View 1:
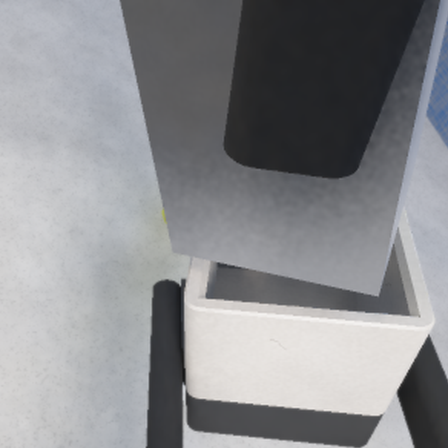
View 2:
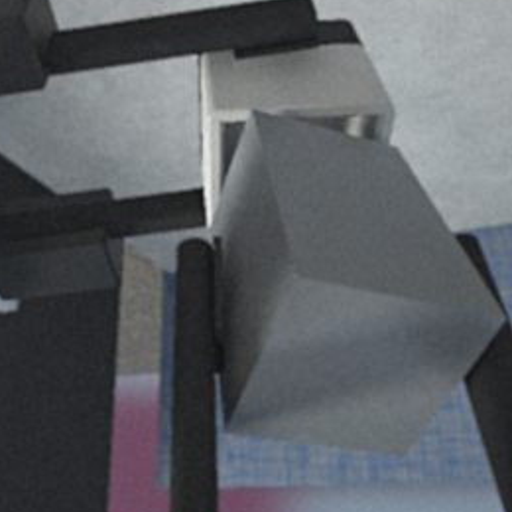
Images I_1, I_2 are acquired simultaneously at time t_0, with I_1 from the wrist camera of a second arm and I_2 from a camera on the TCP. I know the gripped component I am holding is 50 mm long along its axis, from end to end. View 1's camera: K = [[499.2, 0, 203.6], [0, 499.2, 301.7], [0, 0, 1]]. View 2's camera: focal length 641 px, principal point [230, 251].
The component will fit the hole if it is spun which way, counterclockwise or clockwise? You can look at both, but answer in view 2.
counterclockwise
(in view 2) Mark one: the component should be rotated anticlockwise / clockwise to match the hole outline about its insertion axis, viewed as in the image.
anticlockwise
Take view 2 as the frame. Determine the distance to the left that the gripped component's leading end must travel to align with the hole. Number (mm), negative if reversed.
-0.4
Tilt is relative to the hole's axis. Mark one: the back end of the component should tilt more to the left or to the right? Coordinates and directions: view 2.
left
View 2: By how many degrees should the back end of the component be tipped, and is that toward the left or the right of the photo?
2°, toward the left.
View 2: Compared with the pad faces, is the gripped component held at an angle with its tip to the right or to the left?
Left
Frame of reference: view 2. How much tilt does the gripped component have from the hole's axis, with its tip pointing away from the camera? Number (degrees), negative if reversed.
7
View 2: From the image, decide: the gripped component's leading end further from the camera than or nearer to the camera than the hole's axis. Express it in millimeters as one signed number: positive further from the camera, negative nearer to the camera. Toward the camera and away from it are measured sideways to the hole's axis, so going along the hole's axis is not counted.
-2.1
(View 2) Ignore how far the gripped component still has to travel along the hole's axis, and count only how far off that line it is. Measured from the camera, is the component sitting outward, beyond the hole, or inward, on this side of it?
Inward
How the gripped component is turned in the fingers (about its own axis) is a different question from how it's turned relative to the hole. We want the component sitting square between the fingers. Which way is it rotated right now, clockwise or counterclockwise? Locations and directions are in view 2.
Right now it's rotated clockwise, by 17°.
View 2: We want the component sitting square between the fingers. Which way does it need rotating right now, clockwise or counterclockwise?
It needs rotating counterclockwise, by 17°.
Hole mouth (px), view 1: [304, 235]
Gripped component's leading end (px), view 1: [298, 209]
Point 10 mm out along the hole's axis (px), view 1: [315, 186]
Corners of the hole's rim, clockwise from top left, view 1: [221, 177], [383, 189], [412, 311], [205, 293]
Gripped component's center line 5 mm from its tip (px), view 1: [299, 183]
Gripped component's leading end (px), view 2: [297, 194]
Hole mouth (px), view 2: [296, 183]
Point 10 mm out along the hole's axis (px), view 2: [304, 214]
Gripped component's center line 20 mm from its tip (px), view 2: [317, 253]
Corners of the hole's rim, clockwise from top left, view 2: [224, 124], [380, 117], [357, 233], [223, 240]
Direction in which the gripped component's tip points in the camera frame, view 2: [-0.09, -0.59, 0.80]
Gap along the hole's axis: 6.1 mm
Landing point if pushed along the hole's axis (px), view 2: [292, 176]
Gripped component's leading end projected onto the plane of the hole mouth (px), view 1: [293, 238]
